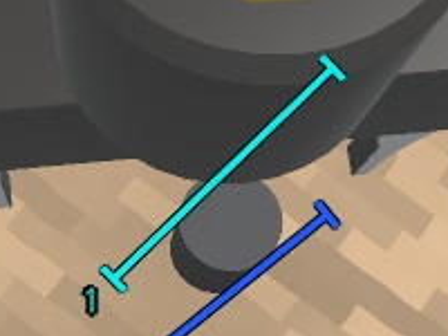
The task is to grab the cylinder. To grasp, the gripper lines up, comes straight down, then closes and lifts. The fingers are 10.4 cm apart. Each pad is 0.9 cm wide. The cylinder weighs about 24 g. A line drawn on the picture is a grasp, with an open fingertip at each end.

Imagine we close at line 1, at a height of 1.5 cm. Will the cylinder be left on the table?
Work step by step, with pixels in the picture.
Open fingertips: [113, 279] and [332, 68]
Way in: clear.
The fingers overlap it by 1.9 cm from their tips.
They only catch its edge, so the first finger pushes it aside.
Answer: Yes
